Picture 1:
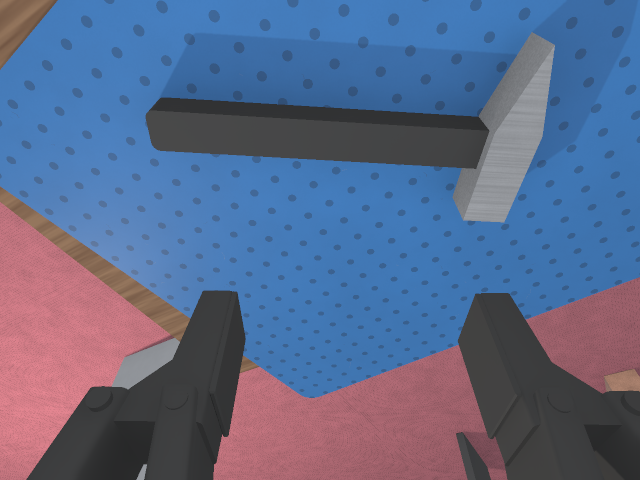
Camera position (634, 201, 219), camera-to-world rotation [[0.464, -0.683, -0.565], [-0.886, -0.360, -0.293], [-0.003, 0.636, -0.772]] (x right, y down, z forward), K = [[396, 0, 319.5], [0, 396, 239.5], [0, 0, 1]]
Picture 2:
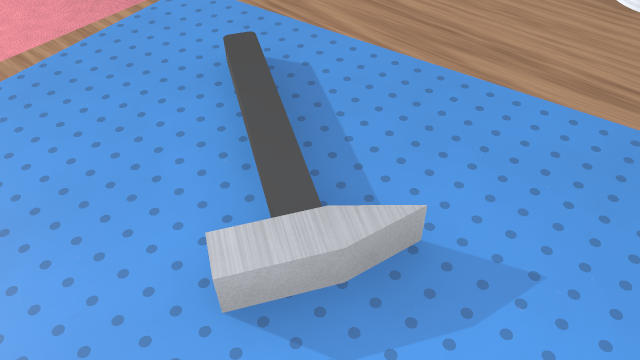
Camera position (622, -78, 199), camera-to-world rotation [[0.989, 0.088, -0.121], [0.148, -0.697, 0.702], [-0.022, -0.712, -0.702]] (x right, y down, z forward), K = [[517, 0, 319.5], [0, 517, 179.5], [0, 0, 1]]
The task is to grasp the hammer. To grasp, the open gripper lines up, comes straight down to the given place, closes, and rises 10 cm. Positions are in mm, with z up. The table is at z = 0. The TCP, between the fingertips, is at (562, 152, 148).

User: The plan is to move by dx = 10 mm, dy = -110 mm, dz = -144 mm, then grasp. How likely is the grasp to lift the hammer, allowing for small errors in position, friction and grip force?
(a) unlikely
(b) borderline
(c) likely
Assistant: c
